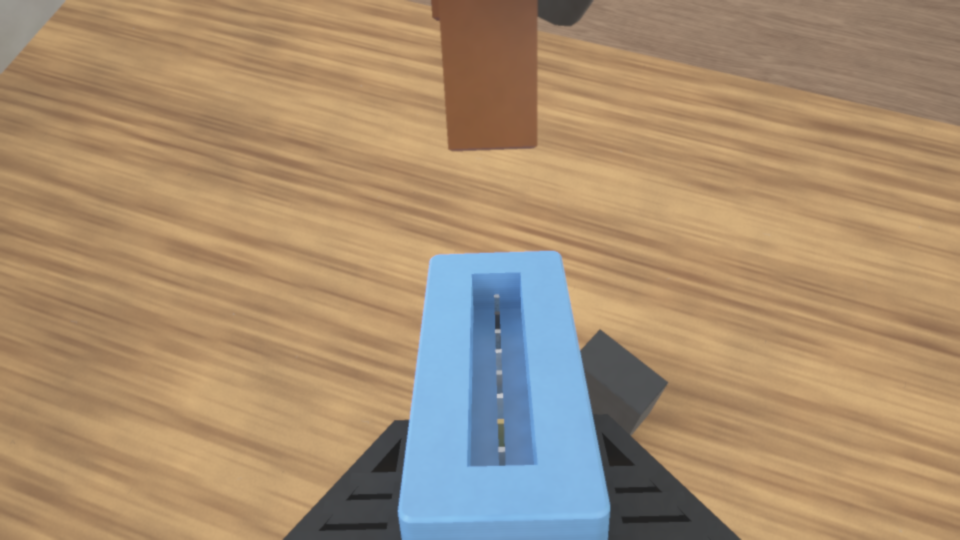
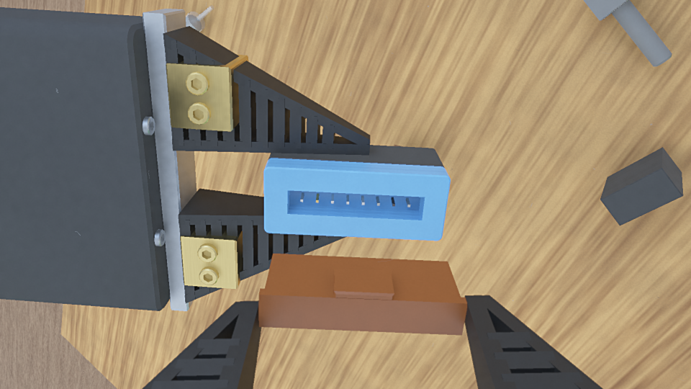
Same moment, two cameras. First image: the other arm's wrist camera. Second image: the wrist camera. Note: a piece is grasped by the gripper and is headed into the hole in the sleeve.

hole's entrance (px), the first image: (498, 351)
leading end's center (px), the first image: (490, 82)
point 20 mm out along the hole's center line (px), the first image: (493, 200)
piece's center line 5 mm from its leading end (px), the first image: (488, 29)
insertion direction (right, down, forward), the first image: [0.04, 0.86, 0.51]
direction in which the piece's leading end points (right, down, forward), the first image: [0.04, 0.86, 0.51]
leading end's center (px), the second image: (359, 270)
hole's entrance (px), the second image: (355, 205)
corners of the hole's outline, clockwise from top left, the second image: (287, 190), (424, 197), (421, 220), (287, 214)
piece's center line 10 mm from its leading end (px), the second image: (361, 297)
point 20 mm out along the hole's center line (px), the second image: (357, 241)
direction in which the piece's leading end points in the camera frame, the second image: [-0.01, -0.40, 0.92]
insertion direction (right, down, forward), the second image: [-0.01, -0.40, 0.92]
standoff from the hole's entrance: 32.6 mm
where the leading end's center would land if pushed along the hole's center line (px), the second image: (355, 205)
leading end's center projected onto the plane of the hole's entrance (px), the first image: (499, 351)
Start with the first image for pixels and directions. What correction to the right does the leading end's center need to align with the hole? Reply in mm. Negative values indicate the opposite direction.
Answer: -0.1
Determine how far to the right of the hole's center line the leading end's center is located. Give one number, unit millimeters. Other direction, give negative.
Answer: 0.1
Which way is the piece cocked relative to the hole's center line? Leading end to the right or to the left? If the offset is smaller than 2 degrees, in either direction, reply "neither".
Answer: neither
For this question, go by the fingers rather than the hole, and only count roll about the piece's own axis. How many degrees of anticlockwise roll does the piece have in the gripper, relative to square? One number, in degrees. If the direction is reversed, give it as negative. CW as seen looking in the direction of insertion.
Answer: -5
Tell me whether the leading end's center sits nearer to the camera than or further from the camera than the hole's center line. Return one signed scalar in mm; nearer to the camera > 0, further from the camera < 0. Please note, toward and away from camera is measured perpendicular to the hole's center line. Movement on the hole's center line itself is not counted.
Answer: -0.1
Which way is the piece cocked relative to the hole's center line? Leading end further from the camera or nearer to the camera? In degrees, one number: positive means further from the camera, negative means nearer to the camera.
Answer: 0
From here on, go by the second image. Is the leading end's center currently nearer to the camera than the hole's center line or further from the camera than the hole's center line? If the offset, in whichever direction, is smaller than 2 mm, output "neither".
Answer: neither
